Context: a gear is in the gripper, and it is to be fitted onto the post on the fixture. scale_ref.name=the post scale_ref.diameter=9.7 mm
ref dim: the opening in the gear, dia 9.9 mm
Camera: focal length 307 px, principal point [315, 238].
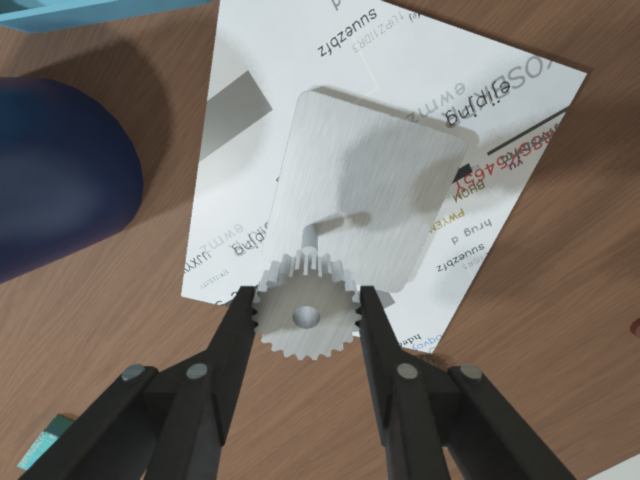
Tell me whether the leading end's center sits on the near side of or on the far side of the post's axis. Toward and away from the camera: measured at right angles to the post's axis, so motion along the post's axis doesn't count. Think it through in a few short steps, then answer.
Leading end at [307, 294], post at [309, 254]
Gap along the axis ≈ 43.0 mm
Pushed straight on, it lands at [309, 249]
Its miss has a component of 5.1 px to the near side
Scale that way ≈ 1.69 px/mm
Offset = 5.1 / 1.69 = 3.0 mm
So: near side
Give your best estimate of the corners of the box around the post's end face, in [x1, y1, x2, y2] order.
[300, 246, 318, 262]
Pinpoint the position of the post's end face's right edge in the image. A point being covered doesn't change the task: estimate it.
[318, 254]
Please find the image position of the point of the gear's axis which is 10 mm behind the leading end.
[306, 308]
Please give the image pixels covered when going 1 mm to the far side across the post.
1.7
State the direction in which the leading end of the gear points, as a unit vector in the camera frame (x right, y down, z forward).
[0.00, -0.39, 0.92]
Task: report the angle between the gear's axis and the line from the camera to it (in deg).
33
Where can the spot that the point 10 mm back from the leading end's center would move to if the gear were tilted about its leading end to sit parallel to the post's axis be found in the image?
[306, 308]
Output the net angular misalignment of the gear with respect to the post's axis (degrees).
0
